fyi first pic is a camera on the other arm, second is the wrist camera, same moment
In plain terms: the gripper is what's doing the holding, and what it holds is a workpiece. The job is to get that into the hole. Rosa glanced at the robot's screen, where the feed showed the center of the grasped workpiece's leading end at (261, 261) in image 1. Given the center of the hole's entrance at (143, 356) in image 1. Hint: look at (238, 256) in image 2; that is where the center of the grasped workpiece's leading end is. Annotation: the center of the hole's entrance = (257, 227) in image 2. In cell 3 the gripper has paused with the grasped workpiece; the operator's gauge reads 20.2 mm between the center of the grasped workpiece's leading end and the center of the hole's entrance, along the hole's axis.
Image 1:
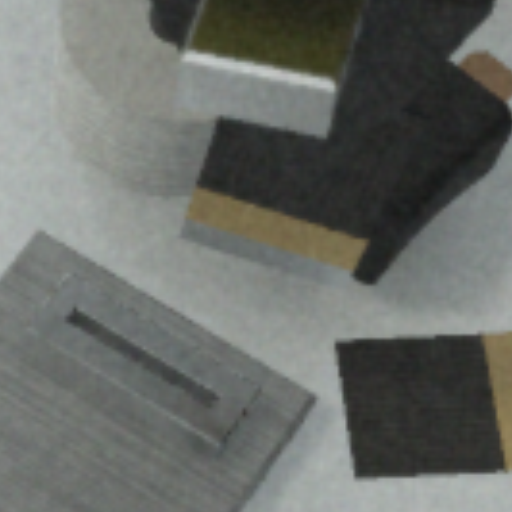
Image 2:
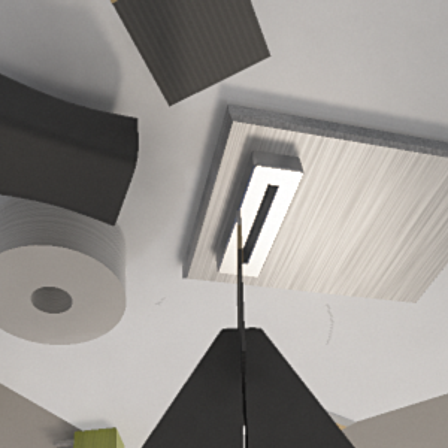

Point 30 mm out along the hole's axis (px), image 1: (174, 234)
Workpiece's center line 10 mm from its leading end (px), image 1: (281, 211)
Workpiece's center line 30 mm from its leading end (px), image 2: (243, 384)
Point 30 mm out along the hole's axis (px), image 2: (276, 329)
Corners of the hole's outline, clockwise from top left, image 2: (268, 184), (278, 186), (247, 263), (238, 262)
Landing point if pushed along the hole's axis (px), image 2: (228, 189)
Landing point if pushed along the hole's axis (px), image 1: (233, 341)

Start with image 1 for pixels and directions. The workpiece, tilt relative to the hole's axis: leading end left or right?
Left

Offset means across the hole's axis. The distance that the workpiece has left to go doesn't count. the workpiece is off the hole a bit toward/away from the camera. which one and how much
away, 6.2 mm

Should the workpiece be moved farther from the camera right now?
No

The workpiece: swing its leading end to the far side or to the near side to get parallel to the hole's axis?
Far side

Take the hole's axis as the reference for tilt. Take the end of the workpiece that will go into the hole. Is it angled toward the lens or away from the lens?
Toward the lens

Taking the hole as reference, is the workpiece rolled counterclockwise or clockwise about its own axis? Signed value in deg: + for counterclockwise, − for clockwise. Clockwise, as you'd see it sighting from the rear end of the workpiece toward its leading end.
16

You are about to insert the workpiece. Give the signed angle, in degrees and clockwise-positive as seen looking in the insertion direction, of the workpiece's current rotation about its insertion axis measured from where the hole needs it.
-16°

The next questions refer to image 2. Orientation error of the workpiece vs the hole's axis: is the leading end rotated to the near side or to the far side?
Far side

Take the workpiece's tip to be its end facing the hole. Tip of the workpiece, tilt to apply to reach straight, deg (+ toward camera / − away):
3°

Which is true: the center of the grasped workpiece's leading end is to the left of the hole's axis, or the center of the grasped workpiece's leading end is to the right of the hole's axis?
Left

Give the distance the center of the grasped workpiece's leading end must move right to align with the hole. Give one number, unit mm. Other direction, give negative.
4.8
